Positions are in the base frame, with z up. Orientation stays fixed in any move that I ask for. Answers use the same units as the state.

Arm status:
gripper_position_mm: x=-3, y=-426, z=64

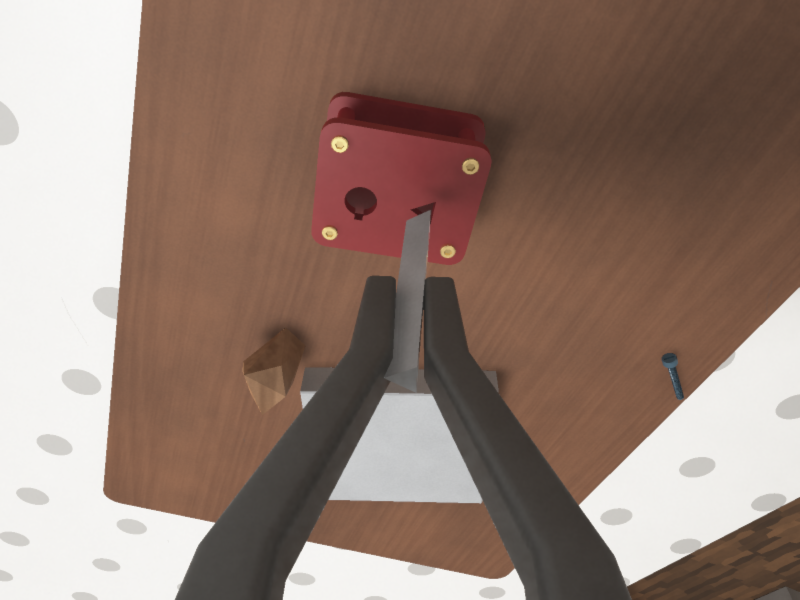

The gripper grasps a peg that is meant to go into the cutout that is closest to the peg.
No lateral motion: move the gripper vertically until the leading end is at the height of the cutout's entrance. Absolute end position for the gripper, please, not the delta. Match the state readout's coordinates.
x=-3, y=-426, z=52
